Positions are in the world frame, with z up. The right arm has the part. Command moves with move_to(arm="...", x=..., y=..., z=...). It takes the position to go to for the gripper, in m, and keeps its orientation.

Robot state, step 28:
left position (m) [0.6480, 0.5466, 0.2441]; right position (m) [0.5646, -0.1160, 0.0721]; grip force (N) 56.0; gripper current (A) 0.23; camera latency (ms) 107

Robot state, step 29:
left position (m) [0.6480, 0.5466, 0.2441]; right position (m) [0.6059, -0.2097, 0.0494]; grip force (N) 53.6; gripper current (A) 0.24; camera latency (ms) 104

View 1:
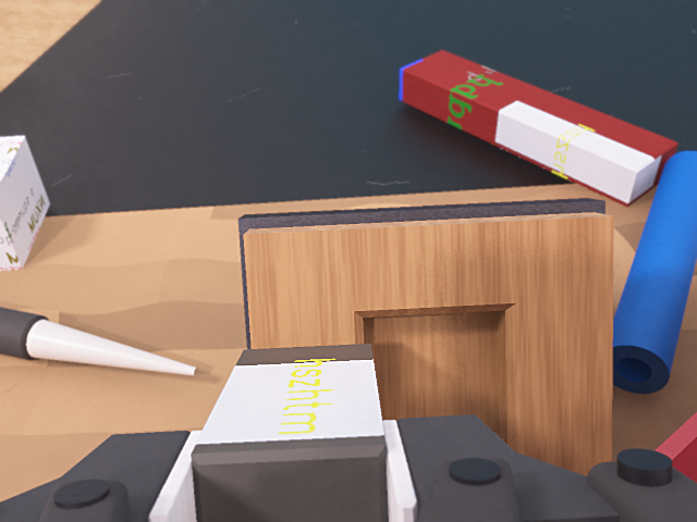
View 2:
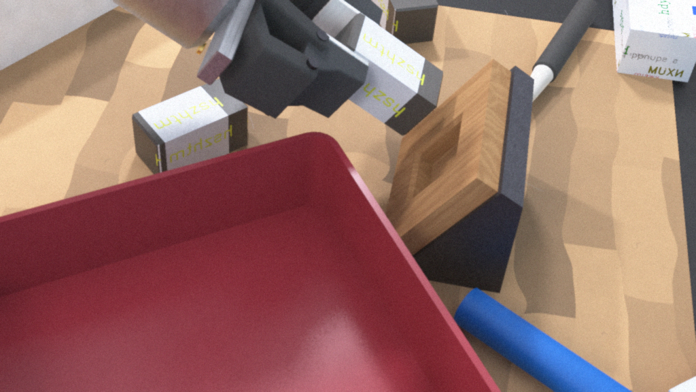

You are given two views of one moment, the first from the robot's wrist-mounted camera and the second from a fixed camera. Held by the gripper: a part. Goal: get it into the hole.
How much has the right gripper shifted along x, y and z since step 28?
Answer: [0.0413, -0.0937, -0.0227]

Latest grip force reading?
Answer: 53.6 N
